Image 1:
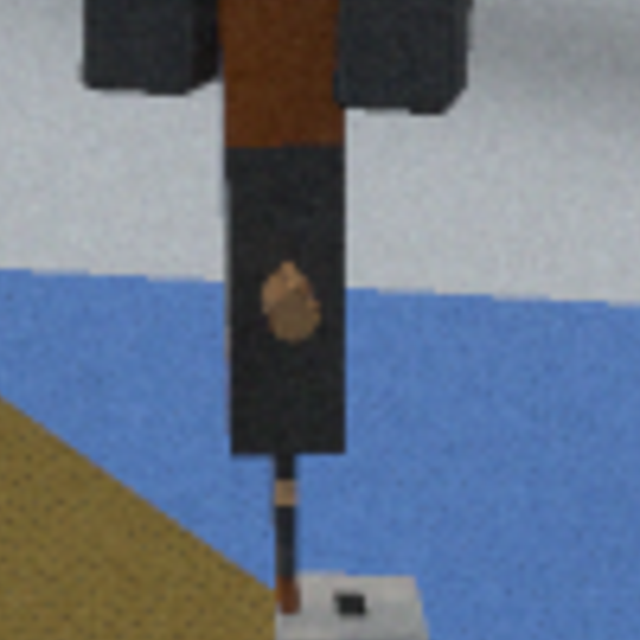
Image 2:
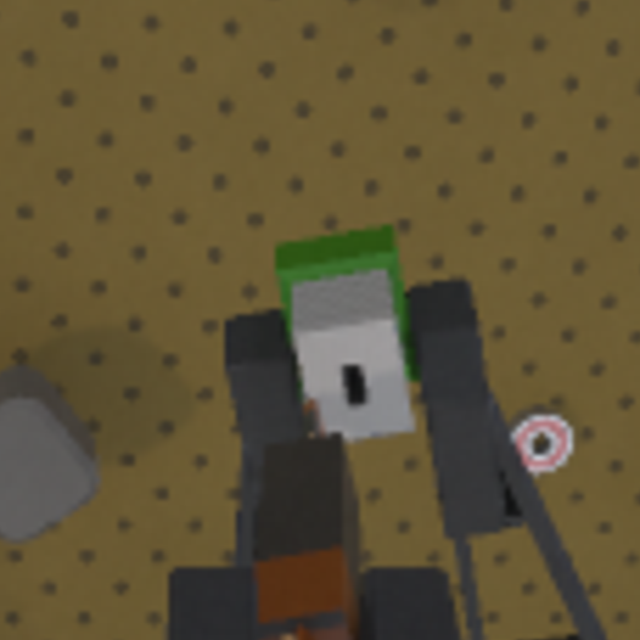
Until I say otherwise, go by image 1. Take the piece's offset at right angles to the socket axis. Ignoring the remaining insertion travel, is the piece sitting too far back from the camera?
No.
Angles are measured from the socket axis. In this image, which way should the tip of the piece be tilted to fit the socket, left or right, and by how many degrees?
Left, 2 degrees
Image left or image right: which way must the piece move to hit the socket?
Image right
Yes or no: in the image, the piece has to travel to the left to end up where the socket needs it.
No
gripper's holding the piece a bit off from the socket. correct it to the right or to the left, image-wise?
to the right
